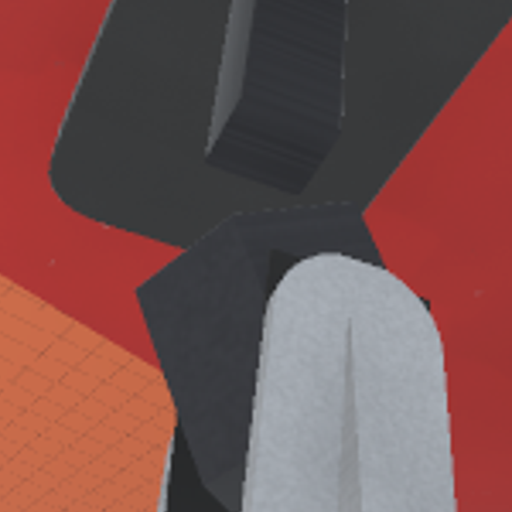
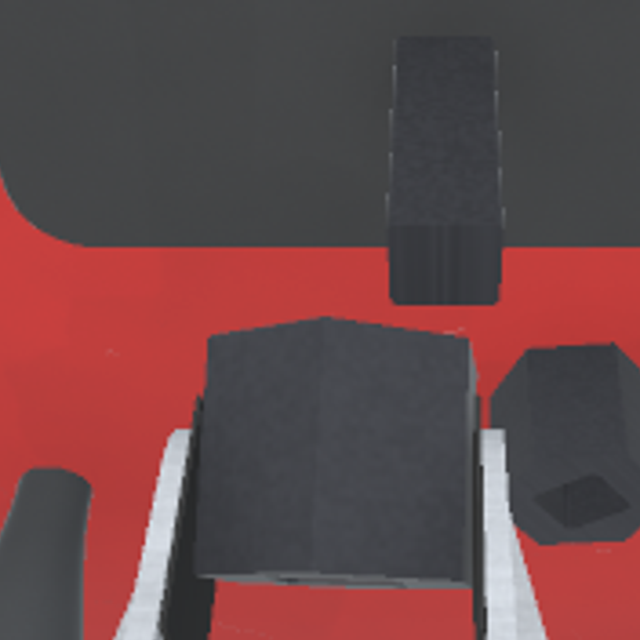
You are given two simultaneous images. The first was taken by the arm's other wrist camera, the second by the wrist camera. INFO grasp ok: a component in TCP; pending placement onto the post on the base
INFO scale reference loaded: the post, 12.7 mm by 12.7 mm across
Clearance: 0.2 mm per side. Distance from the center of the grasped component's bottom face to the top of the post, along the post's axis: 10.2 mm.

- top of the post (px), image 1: (272, 146)
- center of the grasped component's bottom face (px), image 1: (255, 270)
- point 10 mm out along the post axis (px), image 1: (265, 209)
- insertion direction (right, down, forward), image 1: [0.00, -0.78, 0.63]
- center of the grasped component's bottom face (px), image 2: (349, 353)
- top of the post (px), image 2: (445, 266)
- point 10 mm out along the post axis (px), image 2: (445, 334)
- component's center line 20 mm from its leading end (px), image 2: (340, 538)
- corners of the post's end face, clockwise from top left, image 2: (386, 225), (504, 225), (499, 305), (390, 305)
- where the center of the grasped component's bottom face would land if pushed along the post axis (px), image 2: (353, 285)
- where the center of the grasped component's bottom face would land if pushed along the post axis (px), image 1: (261, 208)

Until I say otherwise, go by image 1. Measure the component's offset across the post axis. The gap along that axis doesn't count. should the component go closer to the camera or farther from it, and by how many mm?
closer to the camera, 10.8 mm

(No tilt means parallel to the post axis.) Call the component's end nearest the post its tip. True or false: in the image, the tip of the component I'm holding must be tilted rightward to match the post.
True

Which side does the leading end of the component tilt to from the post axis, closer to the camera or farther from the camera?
closer

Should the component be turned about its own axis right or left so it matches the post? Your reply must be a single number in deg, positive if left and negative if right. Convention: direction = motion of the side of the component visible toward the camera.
-4

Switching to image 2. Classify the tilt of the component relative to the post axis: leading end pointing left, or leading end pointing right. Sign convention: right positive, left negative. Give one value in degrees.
0
